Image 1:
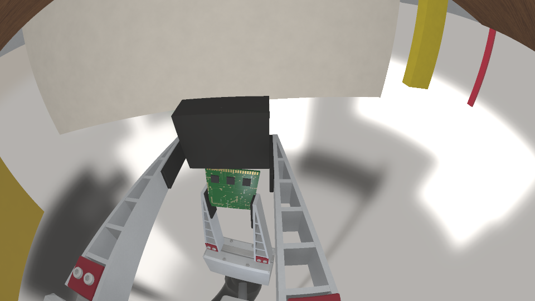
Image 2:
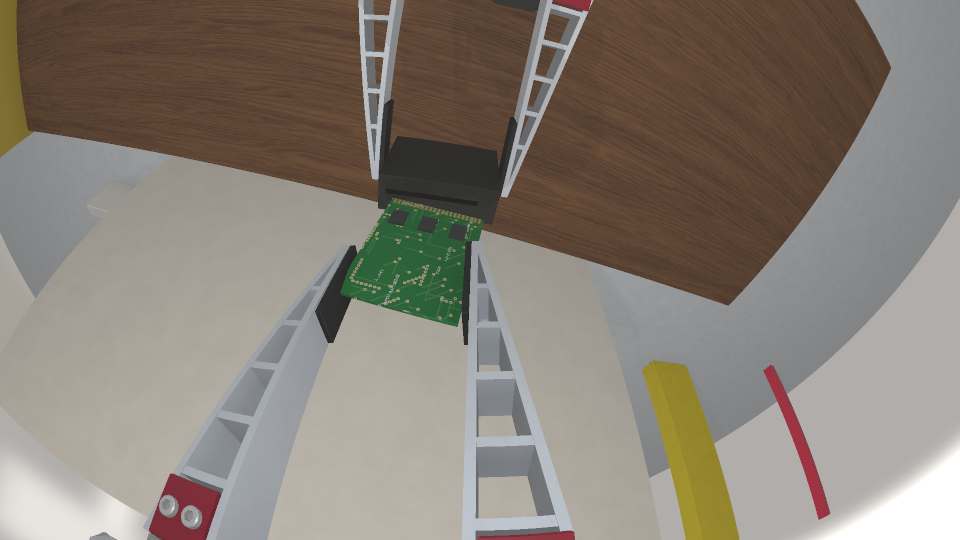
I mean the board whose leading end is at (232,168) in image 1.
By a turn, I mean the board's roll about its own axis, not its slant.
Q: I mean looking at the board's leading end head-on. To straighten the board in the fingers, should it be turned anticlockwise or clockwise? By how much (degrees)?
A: Clockwise, 13°
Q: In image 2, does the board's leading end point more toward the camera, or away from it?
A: Away
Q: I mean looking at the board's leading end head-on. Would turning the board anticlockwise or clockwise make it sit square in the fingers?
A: Clockwise
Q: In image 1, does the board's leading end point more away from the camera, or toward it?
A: Toward
